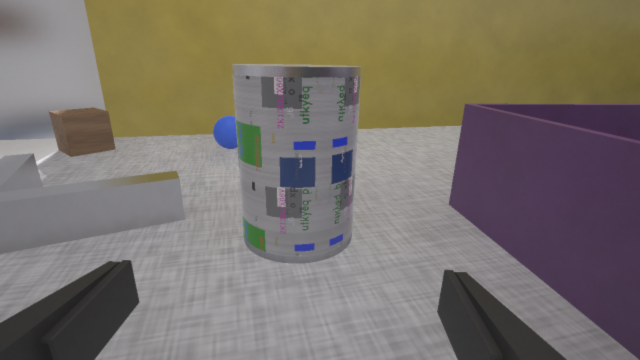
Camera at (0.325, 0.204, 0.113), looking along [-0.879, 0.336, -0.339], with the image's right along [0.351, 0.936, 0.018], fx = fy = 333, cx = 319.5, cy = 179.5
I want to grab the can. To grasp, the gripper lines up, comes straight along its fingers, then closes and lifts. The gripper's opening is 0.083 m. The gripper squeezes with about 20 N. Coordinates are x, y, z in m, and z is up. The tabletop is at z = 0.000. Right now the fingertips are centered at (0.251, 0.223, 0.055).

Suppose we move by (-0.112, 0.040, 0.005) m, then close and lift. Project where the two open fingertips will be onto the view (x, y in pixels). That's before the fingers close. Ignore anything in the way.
(233, 151) and (370, 155)

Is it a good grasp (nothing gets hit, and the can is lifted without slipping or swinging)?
Yes.

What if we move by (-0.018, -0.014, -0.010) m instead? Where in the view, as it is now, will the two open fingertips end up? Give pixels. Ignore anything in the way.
(101, 283) and (361, 292)

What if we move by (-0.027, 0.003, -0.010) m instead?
(158, 257) and (390, 265)

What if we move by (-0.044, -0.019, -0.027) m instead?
(108, 283) and (316, 289)

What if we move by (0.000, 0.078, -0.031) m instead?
(376, 306) and (595, 314)
